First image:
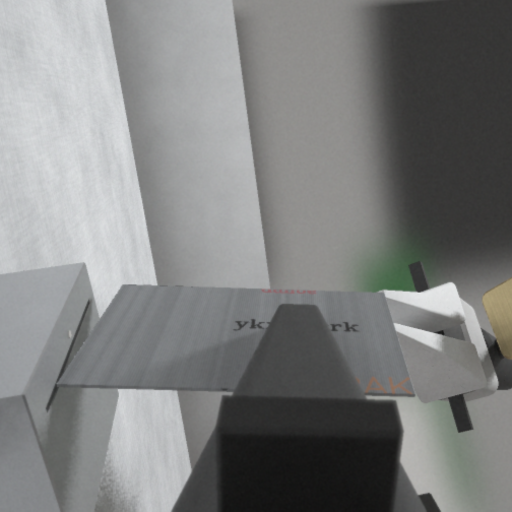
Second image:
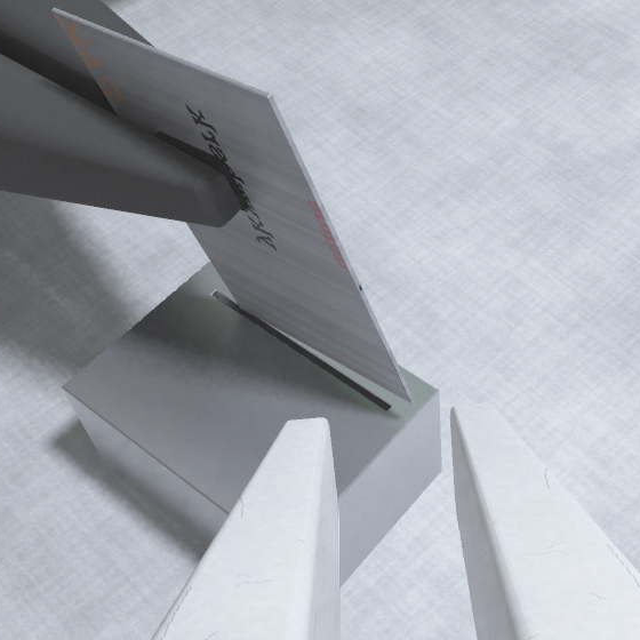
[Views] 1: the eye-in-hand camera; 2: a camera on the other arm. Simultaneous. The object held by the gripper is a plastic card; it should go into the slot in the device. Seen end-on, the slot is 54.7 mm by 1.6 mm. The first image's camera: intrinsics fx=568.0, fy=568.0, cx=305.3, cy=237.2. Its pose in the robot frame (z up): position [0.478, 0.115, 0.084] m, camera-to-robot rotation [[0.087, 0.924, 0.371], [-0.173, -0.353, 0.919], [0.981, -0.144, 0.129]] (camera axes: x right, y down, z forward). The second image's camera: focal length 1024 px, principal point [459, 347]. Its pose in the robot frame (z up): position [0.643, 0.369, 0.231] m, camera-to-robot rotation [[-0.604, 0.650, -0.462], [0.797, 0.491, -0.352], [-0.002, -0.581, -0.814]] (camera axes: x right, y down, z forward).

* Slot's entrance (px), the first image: [72, 346]
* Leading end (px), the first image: [94, 327]
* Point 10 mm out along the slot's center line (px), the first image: [110, 340]
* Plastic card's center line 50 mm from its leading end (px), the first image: [271, 333]
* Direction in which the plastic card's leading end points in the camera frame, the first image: [-1.00, -0.03, -0.02]
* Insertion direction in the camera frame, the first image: [-0.98, 0.14, -0.13]
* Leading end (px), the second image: [322, 352]
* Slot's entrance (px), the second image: [297, 347]
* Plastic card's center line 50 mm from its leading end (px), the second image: [238, 202]
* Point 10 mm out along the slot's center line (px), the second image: [292, 321]
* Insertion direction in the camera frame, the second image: [0.00, 0.58, 0.81]
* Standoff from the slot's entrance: 5 mm
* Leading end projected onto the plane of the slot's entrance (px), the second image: [325, 363]
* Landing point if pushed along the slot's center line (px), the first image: [77, 330]

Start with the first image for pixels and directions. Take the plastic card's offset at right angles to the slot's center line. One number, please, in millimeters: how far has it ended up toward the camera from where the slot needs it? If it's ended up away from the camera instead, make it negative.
-7 mm

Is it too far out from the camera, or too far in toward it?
Too far out from the camera, 7 mm.

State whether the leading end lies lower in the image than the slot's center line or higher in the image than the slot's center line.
Higher

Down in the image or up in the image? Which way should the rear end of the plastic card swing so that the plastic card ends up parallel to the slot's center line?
Up

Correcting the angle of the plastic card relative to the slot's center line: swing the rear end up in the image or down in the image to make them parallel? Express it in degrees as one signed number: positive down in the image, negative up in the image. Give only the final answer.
-11

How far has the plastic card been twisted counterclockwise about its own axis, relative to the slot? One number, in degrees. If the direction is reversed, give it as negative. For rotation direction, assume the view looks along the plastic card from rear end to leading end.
0

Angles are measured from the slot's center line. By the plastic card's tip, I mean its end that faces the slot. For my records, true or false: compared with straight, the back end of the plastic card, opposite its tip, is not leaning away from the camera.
True

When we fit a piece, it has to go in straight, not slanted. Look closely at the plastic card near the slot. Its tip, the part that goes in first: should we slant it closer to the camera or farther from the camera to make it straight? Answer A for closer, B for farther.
A
